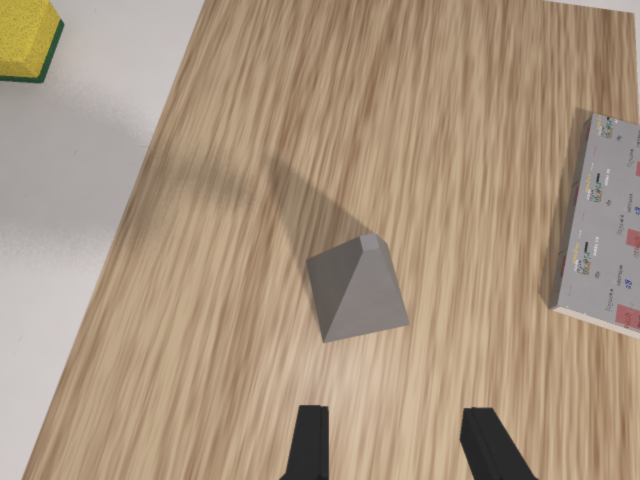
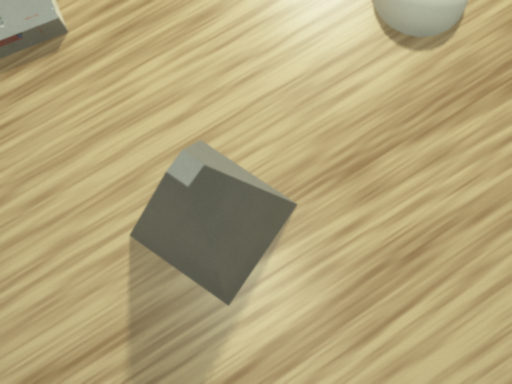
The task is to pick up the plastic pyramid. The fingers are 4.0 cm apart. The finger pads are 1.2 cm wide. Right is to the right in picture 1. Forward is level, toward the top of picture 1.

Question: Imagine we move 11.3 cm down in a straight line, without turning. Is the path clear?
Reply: Yes
